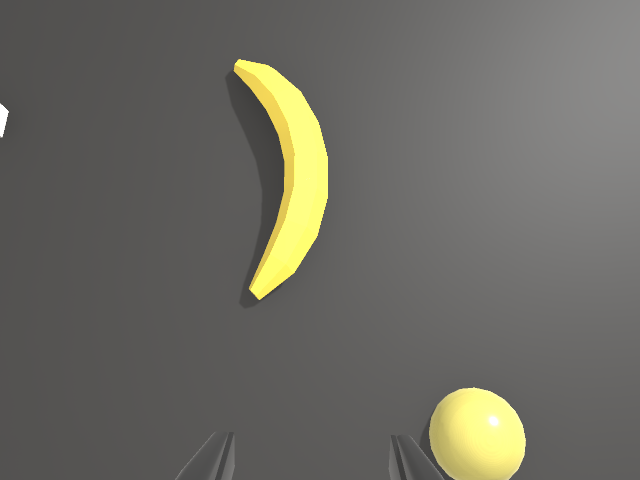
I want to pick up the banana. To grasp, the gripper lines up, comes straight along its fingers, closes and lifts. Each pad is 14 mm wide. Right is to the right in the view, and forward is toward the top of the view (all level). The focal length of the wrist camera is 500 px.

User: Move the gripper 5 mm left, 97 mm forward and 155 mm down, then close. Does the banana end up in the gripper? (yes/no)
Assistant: no

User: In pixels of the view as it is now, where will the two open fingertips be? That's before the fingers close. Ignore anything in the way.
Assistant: (268, 277) and (345, 278)

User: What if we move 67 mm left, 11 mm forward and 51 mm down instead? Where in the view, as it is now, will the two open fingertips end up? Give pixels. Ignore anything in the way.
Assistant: (103, 410) and (223, 412)

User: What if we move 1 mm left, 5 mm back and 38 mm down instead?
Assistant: (245, 453) and (375, 455)

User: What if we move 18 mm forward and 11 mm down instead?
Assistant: (241, 395) and (383, 398)

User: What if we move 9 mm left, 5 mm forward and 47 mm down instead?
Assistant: (230, 426) and (352, 428)

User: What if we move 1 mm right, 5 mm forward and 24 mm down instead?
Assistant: (247, 428) and (382, 431)

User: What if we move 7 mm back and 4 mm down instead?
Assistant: (235, 469) and (388, 472)

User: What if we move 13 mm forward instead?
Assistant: (236, 409) and (387, 412)
